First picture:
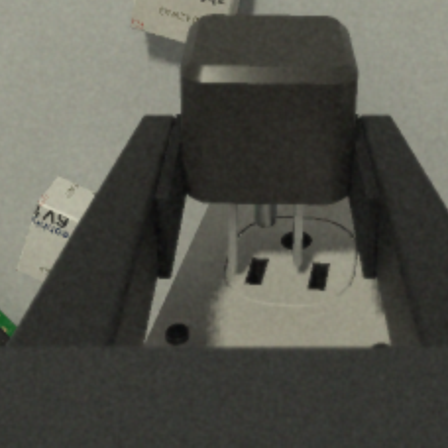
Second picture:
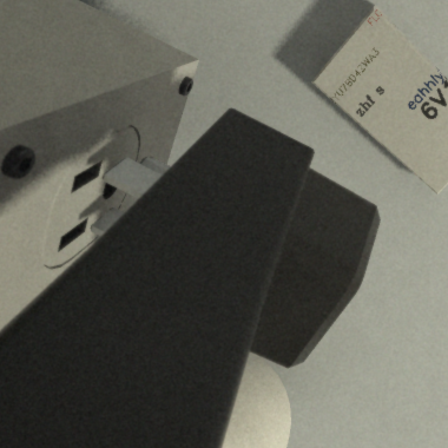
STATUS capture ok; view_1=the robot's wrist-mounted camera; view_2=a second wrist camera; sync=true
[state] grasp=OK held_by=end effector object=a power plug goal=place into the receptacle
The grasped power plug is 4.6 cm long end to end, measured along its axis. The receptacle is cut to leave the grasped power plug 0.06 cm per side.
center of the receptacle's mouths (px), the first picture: [291, 257]
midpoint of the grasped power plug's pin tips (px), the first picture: [265, 240]
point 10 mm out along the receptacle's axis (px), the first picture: [289, 216]
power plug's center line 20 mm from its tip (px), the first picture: [266, 157]
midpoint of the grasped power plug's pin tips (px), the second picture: [123, 179]
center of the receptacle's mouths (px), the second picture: [96, 195]
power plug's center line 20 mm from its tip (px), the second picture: [225, 231]
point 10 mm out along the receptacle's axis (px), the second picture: [150, 216]
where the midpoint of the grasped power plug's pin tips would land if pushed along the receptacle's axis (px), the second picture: [102, 170]
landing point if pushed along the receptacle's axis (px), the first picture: [266, 255]
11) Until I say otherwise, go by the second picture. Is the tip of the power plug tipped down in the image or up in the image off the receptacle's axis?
up
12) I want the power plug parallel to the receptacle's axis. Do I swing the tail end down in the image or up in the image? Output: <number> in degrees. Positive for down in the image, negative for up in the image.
-4.9
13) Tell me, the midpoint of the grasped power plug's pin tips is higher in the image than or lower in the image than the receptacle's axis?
higher
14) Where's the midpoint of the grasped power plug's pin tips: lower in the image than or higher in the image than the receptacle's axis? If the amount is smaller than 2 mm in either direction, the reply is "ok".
higher
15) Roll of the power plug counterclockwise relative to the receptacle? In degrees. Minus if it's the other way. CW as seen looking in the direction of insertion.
+11.2
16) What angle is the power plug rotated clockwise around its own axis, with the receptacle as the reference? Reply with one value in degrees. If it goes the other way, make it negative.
-11.2
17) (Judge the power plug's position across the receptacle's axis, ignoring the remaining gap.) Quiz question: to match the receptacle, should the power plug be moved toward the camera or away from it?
Away from it
